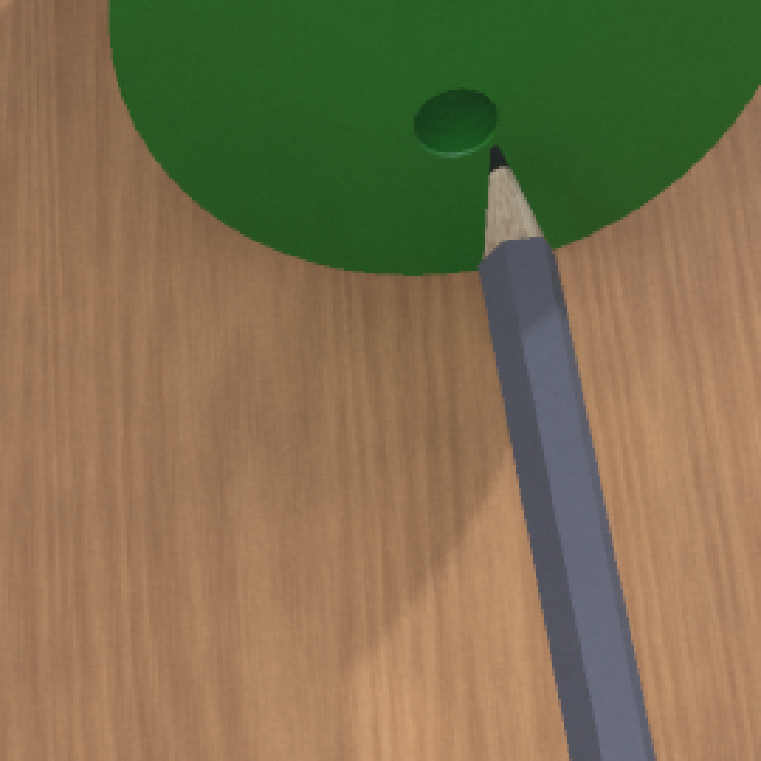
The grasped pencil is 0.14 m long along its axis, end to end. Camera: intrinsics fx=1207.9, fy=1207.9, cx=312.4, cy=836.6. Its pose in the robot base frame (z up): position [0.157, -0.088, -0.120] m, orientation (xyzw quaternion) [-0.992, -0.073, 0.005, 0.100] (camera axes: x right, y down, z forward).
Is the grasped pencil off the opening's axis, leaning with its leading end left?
yes
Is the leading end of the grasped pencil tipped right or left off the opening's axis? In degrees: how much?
left, 6.8°
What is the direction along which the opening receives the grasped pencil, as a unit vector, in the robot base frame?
[-0.16, 0.99, 0.00]
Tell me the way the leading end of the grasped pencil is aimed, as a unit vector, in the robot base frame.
[-0.29, 0.96, 0.03]
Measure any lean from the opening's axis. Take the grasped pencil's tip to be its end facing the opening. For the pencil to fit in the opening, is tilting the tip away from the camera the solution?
Yes
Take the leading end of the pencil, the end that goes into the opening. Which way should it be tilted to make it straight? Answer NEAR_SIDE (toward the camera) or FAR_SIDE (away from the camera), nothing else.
FAR_SIDE
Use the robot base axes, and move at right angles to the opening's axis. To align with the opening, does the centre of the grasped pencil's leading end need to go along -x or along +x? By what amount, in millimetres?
-x, 4.6 mm
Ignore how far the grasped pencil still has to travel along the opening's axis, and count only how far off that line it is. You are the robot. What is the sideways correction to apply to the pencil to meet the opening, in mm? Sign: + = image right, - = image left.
-4.7 mm
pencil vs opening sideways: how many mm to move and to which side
4.7 mm, left
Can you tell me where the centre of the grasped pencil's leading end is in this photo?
[495, 147]
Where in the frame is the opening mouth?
[455, 124]
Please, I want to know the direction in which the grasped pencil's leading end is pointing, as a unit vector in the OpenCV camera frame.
[-0.14, -0.98, 0.17]
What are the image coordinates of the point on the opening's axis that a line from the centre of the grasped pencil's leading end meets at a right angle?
[456, 149]
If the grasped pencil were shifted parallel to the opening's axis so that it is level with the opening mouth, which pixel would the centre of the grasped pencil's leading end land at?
[493, 122]
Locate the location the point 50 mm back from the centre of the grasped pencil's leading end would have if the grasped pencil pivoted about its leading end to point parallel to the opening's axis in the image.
[516, 522]
